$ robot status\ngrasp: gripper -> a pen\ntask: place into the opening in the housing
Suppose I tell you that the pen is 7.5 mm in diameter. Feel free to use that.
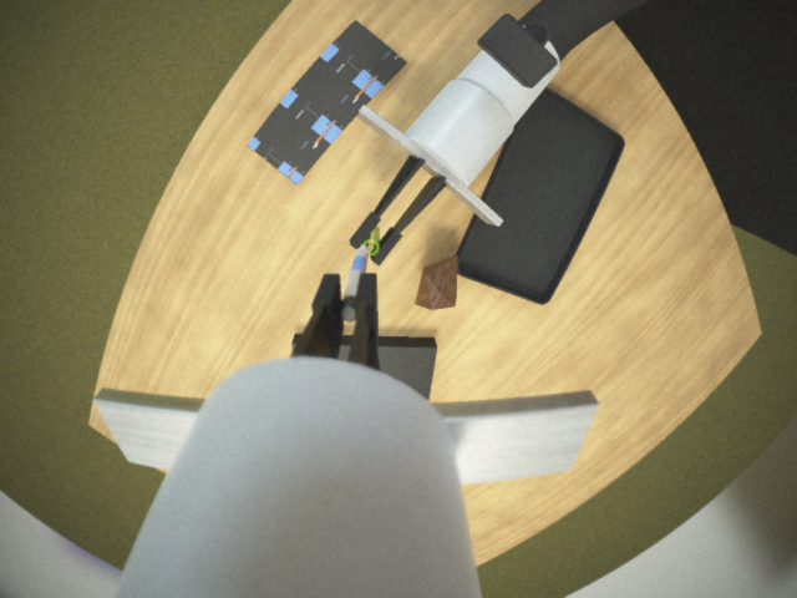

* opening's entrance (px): (370, 247)
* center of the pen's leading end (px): (364, 245)
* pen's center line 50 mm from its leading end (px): (358, 271)
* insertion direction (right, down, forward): [-0.03, -0.42, 0.91]
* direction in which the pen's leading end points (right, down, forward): [-0.03, -0.39, 0.92]

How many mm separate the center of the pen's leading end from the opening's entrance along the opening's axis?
Unclear at this size: about 0 to 22 mm. A closer look would help.
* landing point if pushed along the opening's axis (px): (365, 239)
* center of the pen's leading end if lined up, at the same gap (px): (369, 254)

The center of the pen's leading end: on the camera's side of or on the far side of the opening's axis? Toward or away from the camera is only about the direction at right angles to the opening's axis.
camera's side

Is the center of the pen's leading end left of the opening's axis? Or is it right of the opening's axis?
left

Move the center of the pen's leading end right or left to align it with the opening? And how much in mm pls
right, 4.3 mm

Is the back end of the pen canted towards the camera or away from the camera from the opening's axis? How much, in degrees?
towards, 2 deg

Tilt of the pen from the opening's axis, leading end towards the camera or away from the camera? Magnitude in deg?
away, 2 deg
